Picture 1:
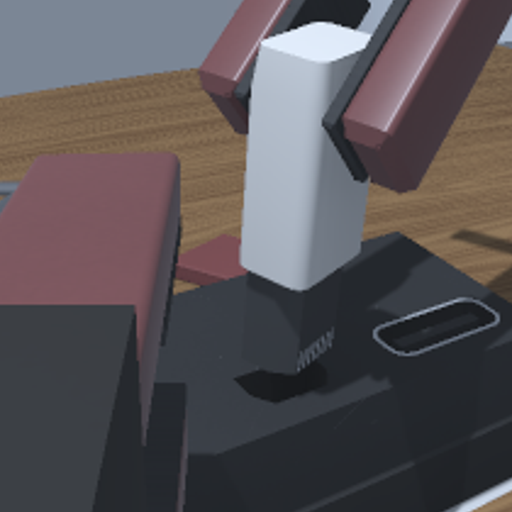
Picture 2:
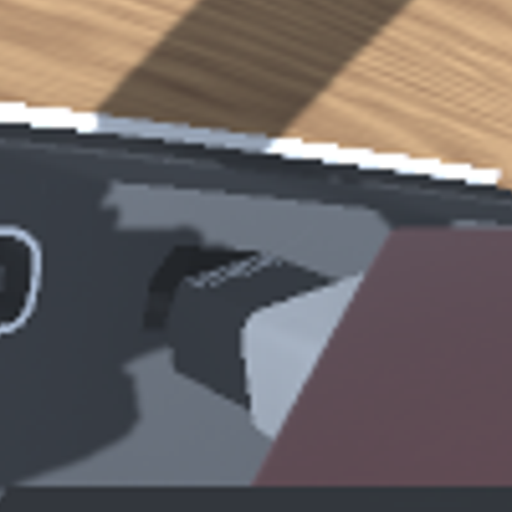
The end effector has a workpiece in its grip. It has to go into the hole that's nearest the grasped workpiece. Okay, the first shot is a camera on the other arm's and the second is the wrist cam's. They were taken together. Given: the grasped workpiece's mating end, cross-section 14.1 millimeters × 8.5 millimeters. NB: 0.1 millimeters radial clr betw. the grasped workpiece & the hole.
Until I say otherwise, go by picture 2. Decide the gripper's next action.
Swing the workpiece's back end 2° toward the bottom of the picture, pivoting on its tip. Turn it 19° clockwise, as seen from its back end. Shift the workpiece 1 mm toward the top of the picture and 1 mm further from the camera. Then slide it straight in.
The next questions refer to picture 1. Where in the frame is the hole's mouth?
(286, 379)
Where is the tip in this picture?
(291, 350)
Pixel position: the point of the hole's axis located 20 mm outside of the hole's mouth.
(294, 266)
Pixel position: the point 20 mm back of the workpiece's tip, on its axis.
(303, 236)
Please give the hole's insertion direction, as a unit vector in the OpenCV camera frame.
[-0.04, 0.83, 0.56]
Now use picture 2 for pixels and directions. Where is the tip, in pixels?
(226, 307)
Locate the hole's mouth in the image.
(209, 290)
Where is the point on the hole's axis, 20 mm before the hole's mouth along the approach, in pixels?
(320, 348)
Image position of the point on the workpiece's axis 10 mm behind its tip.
(282, 331)
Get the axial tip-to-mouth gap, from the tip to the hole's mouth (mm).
5 mm
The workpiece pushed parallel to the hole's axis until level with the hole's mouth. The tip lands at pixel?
(201, 294)
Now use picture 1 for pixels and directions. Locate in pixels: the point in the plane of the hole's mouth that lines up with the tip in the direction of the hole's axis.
(289, 376)
